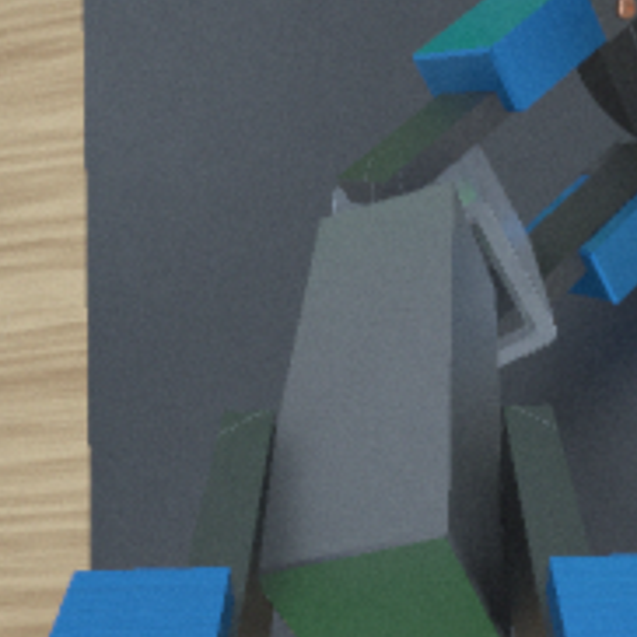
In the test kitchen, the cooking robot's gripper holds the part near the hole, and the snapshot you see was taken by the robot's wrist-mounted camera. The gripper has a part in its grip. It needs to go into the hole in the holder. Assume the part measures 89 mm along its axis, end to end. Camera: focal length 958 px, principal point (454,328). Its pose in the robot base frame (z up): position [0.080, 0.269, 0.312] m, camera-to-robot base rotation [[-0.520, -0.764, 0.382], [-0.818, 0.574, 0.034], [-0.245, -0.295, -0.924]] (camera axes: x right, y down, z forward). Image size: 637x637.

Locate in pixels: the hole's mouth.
(443,309)
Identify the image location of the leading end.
(410,253)
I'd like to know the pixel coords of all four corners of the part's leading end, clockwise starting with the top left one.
(325,218), (451,182), (491,286), (374,318)
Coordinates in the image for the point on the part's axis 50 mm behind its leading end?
(398,420)
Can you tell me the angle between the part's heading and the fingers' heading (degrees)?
9°
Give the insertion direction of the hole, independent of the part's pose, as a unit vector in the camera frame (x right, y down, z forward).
[-0.07, -0.51, 0.86]
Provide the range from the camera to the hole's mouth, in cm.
22.0 cm
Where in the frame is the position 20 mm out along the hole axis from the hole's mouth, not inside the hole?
(449,355)
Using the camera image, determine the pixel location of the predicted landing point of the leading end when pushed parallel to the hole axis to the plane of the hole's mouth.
(409,235)
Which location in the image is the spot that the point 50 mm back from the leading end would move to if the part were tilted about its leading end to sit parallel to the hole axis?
(418,387)
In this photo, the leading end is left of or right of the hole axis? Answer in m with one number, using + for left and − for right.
0.006
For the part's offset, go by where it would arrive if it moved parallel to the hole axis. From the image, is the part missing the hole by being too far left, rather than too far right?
Yes
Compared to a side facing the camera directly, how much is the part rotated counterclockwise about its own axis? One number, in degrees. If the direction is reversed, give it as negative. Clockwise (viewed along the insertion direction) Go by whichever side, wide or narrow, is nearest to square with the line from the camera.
24
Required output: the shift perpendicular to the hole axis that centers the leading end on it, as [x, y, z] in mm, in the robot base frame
[-12.1, 3.4, -15.8]
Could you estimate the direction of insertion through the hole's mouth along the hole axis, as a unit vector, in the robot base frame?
[0.75, -0.21, -0.62]
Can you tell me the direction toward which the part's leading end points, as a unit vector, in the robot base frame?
[0.77, -0.34, -0.53]
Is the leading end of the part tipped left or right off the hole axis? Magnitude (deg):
Right, 5°
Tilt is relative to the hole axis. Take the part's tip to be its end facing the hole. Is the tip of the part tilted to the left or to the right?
The tip is tilted to the right.
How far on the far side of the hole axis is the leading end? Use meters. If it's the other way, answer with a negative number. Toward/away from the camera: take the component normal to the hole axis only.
-0.019
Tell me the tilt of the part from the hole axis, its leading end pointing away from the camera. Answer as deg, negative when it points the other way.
-8
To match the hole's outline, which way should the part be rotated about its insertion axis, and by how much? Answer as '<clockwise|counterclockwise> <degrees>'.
counterclockwise 9
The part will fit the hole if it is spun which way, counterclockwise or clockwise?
counterclockwise
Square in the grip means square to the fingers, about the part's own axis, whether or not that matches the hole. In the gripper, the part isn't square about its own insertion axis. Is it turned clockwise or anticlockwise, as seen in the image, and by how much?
anticlockwise, 20°
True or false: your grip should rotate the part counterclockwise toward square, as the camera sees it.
False
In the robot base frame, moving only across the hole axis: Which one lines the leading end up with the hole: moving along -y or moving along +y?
+y
